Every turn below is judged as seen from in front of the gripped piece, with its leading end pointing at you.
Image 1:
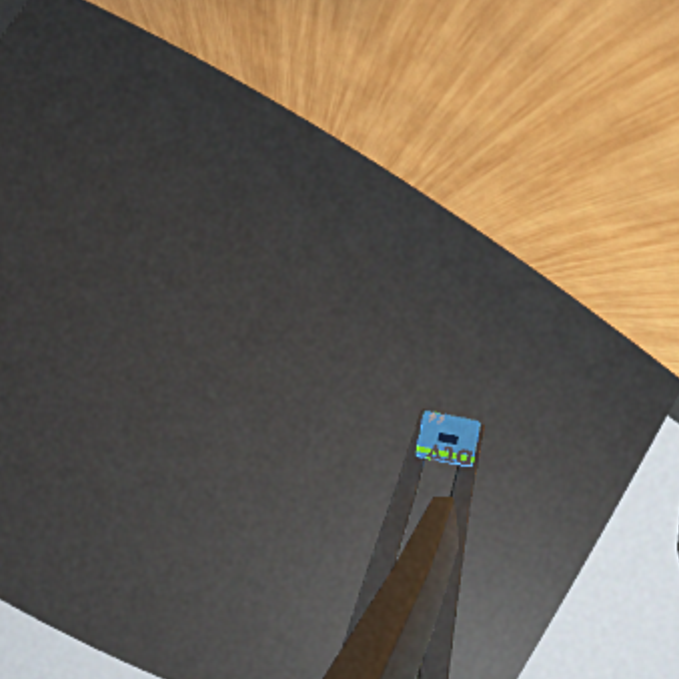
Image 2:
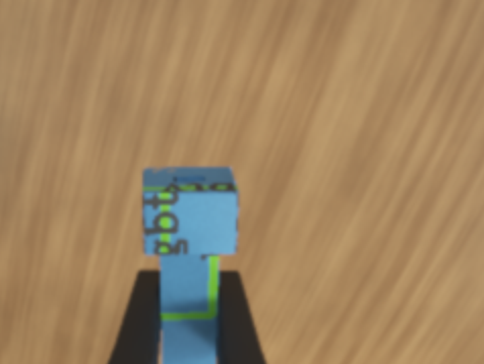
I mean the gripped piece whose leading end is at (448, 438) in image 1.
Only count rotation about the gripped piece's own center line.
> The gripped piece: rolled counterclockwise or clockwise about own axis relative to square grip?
Counterclockwise

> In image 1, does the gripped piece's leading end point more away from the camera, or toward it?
Toward

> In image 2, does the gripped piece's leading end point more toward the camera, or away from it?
Toward
